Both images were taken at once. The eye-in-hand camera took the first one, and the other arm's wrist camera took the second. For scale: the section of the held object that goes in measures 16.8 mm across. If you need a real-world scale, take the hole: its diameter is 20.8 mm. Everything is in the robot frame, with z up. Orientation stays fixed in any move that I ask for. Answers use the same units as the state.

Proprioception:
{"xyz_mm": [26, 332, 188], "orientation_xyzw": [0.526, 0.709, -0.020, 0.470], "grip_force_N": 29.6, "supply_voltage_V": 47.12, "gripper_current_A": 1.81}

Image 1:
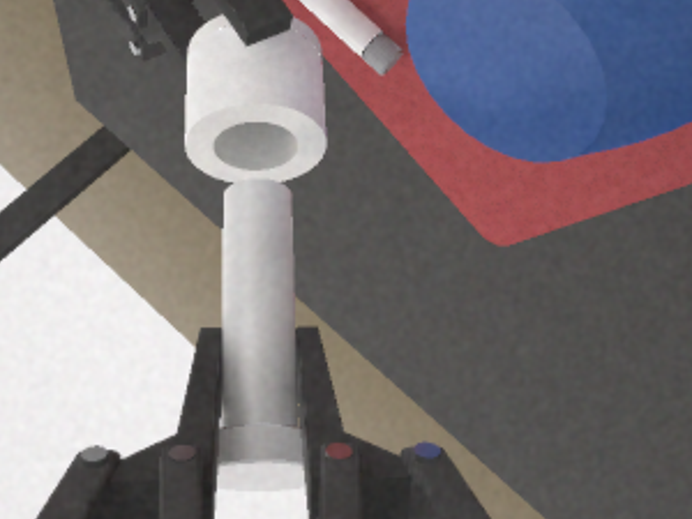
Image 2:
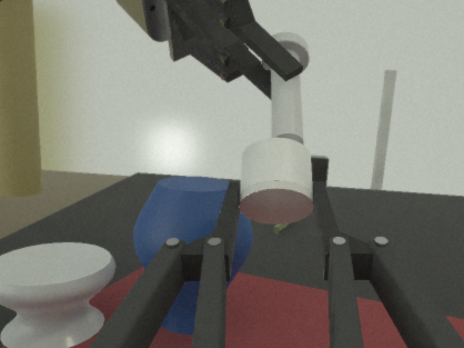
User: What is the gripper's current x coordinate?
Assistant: 26
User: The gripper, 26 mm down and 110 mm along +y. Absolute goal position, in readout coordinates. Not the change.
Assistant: [26, 442, 162]
